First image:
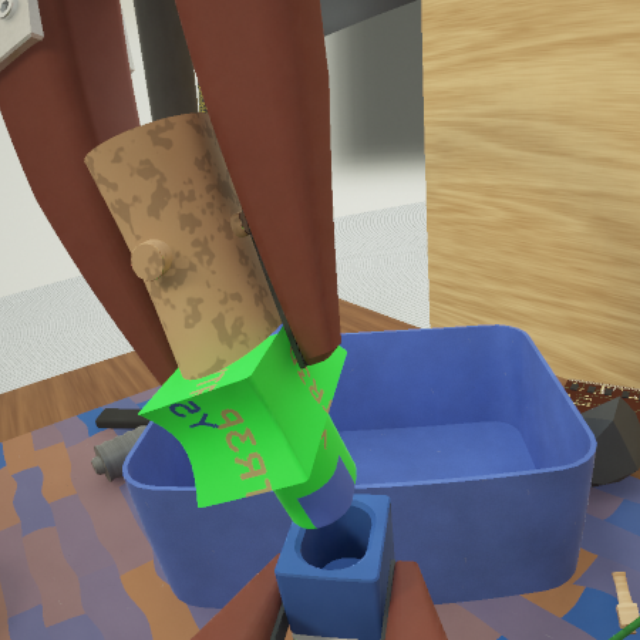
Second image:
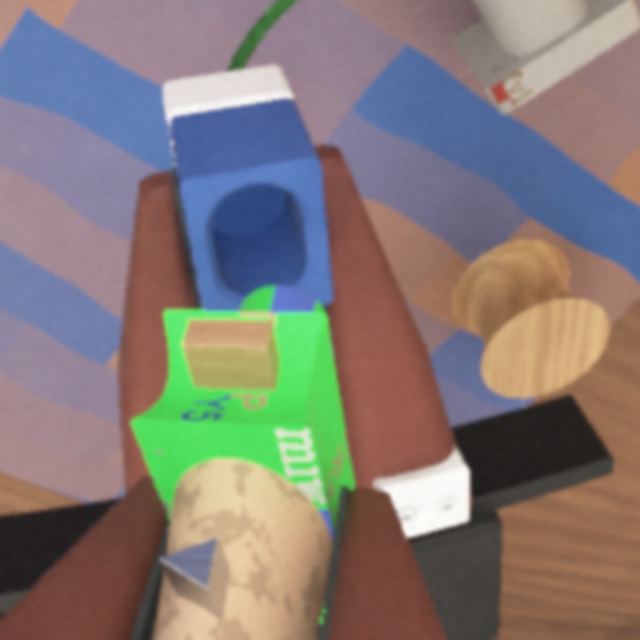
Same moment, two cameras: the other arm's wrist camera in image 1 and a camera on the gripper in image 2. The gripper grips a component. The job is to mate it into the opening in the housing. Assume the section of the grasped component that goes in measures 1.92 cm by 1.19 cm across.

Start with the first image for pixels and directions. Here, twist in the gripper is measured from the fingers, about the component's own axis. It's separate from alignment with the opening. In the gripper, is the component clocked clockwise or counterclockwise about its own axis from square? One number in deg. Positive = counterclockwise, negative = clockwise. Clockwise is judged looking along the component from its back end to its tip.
2
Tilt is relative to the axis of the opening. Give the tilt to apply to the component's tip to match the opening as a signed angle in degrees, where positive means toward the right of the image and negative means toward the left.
-20°
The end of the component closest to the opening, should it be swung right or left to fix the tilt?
It should be swung left.
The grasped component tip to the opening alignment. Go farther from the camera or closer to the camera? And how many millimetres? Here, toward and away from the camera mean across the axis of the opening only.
5.1 mm farther
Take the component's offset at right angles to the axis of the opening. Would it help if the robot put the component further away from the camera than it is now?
Yes
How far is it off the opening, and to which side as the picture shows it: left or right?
0.8 mm to the left
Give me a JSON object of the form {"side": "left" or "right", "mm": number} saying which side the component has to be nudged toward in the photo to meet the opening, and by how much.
{"side": "right", "mm": 0.8}
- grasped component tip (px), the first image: [326, 494]
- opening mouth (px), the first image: [336, 531]
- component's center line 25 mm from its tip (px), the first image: [262, 379]
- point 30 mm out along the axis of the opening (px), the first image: [320, 402]
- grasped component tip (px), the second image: [287, 333]
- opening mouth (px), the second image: [261, 247]
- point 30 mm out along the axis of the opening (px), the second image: [307, 390]
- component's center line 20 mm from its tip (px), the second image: [268, 447]
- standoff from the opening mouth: 13.5 mm
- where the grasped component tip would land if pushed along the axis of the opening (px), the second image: [269, 274]
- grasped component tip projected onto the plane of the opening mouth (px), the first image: [334, 548]
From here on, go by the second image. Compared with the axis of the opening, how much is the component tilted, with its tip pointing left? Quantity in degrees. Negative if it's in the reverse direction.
-20
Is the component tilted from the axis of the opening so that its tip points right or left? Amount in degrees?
20° right
